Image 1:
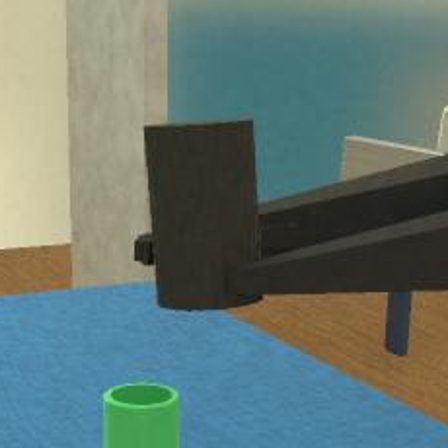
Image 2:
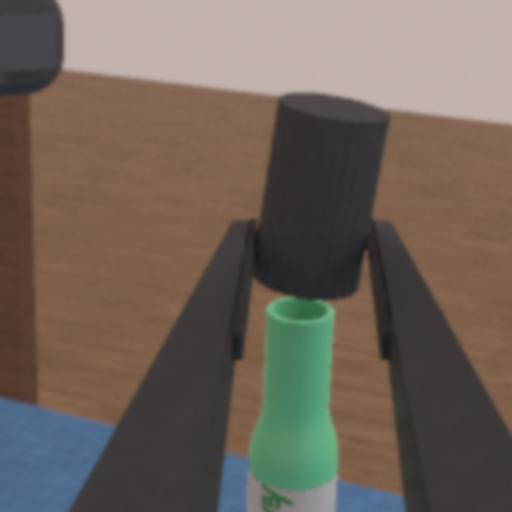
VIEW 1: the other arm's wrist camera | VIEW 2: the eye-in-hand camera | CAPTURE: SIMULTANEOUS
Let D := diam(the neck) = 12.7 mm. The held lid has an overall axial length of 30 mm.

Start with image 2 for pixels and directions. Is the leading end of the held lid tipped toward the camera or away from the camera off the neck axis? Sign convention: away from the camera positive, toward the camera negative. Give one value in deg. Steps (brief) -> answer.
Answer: Leading end at (304, 278)
30 mm back along its center line: (334, 108)
If it were straight, that would be at (313, 106)
The difference has a component of 0.0 px away from the camera
At about 1.32 px/mm, that's 0.0 / 1.32 = 0.0 mm
Its top leans asin(0.0 / 30) = 0° that way
Answer: 0
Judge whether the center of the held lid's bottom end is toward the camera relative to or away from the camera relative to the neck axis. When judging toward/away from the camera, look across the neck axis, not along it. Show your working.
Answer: Image 2: leading end at (304, 278), neck at (300, 309)
Image 1: leading end at (210, 301), neck at (141, 394)
Let g be the gap along the axis, d the offset away from image 2's camera, and s the offset to the right in image 2
s ≈ 0.6 mm
In image 2 it looks 5.2 mm out along the axis: 0.92 g + 0.39 d = 5.2
In image 1 it looks 12.0 mm across the axis (right is positive): -0.72 d - 0.69 s = 12.0
Solving: g = 13.0 mm, d = -17.2 mm
Answer: Toward
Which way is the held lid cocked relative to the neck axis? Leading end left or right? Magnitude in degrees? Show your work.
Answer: Leading end at (304, 278)
30 mm back along its center line: (334, 108)
If it were straight, that would be at (313, 106)
The difference has a component of 21.1 px right
At about 6.17 px/mm, that's 21.1 / 6.17 = 3.4 mm
Its top leans asin(3.4 / 30) = 7° that way, so its leading end points left
Answer: Left, 7°
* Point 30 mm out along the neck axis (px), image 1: (141, 216)
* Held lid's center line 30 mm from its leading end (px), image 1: (198, 124)
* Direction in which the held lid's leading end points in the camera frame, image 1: [0.06, 0.96, 0.27]
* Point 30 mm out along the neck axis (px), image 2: (307, 156)
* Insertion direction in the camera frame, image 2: [-0.05, 0.96, 0.28]
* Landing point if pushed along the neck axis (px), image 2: (301, 348)
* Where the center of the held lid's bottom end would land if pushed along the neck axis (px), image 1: (209, 372)
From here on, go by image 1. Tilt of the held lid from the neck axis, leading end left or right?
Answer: Right
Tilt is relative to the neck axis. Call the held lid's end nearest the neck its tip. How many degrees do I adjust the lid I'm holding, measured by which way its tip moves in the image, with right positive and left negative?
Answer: -5°
